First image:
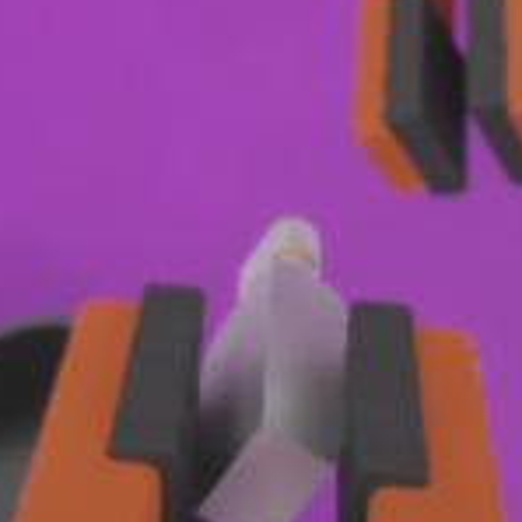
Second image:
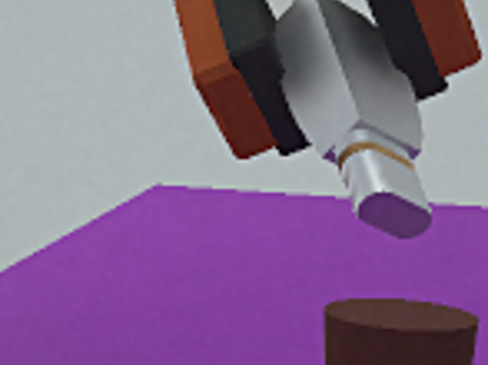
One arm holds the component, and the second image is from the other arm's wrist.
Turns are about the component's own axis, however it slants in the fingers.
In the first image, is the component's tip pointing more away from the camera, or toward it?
away

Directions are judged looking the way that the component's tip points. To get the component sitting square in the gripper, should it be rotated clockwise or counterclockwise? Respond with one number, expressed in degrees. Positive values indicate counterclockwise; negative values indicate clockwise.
29.8

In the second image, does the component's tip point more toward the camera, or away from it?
toward
